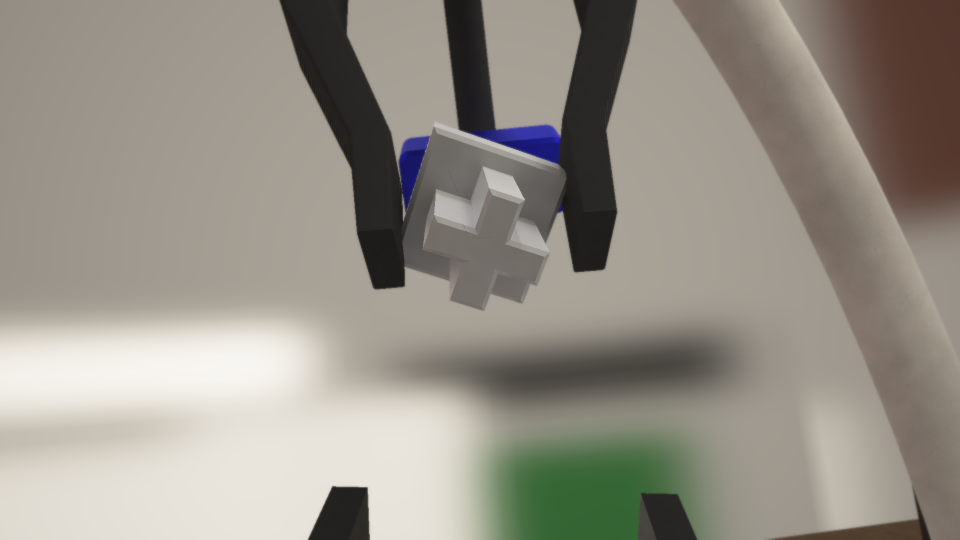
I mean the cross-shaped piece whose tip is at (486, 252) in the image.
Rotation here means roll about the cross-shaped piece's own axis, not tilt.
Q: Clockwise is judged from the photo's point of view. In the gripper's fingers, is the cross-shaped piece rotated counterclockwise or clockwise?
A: Clockwise
